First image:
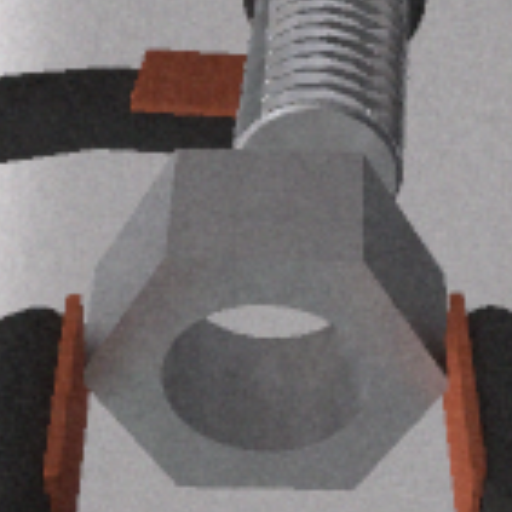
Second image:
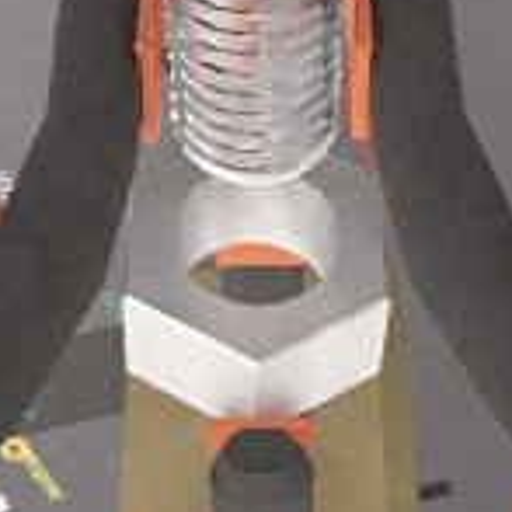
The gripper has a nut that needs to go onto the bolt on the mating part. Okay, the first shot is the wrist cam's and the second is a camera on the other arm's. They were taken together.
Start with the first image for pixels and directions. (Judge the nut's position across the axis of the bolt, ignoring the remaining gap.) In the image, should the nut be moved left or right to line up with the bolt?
Right
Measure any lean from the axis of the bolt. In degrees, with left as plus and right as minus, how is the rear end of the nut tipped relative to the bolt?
-3°
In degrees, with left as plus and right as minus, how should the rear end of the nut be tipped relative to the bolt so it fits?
+3°
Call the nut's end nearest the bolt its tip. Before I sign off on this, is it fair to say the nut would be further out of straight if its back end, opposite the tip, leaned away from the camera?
Yes
